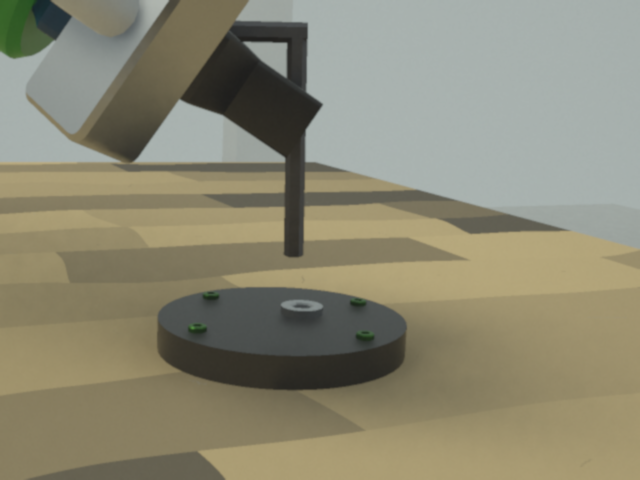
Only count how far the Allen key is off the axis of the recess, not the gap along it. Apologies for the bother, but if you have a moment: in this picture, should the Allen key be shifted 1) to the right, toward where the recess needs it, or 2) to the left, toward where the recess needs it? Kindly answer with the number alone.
1

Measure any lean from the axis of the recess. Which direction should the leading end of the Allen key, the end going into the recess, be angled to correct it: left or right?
left

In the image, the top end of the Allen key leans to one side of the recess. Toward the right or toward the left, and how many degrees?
Toward the left, 2°

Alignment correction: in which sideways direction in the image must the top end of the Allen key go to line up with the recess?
Right
